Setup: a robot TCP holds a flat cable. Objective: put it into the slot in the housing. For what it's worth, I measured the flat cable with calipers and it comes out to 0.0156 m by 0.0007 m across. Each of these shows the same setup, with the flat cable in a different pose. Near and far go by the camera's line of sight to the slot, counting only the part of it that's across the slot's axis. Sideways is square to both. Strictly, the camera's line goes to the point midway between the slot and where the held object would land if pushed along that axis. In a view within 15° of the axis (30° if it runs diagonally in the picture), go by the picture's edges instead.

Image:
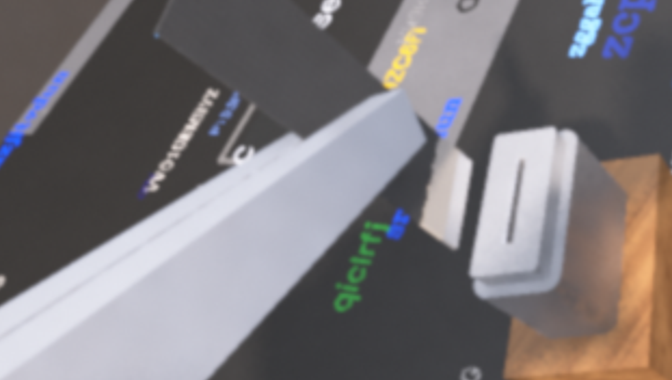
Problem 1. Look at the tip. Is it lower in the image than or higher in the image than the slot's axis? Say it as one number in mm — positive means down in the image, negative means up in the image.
+6.0

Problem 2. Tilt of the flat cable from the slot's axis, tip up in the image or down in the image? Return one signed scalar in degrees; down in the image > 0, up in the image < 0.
+1
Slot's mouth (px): (514, 198)
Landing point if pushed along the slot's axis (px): (494, 228)

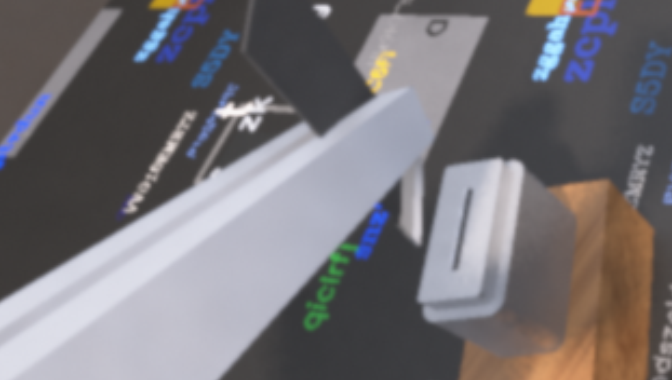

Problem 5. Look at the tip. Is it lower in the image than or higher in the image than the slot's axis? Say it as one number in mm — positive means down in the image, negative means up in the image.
+0.6

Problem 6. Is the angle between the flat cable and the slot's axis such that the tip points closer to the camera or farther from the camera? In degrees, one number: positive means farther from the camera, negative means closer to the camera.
+15
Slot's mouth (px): (461, 227)
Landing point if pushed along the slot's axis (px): (477, 243)

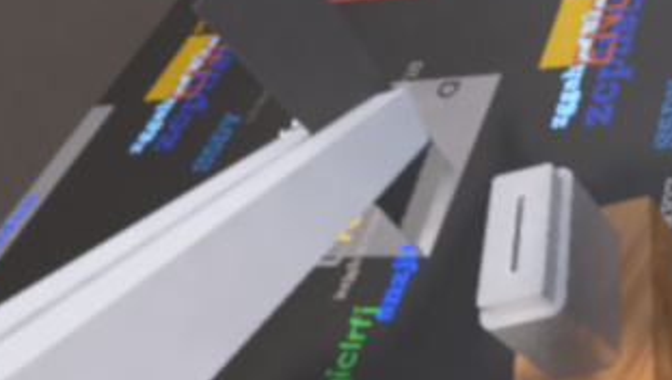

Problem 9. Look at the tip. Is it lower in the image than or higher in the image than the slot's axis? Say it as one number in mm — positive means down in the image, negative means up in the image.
+6.5

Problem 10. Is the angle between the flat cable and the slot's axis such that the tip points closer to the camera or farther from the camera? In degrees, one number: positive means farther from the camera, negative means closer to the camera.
+8
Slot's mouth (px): (516, 231)
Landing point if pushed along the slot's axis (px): (495, 264)
